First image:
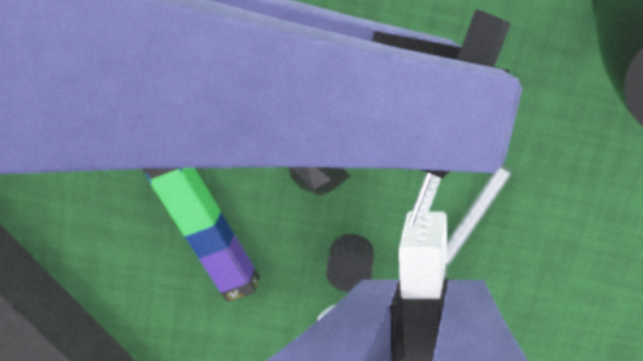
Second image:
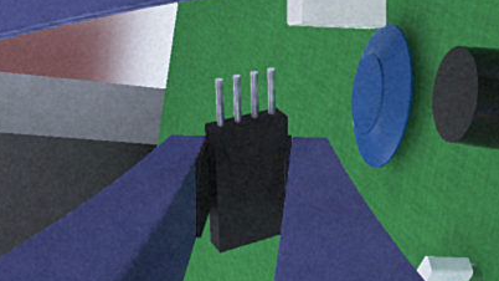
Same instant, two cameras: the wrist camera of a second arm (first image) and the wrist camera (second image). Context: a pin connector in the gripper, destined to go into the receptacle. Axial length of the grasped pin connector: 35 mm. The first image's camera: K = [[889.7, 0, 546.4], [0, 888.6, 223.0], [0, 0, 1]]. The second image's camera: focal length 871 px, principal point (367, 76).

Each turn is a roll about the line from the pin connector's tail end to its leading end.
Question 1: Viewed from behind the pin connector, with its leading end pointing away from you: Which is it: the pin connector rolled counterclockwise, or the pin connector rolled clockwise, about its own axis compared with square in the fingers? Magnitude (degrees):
30 degrees clockwise
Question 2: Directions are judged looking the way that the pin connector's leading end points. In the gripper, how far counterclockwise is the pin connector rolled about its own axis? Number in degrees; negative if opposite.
-30
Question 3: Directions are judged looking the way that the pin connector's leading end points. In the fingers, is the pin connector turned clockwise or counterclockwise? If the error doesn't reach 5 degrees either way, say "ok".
Clockwise
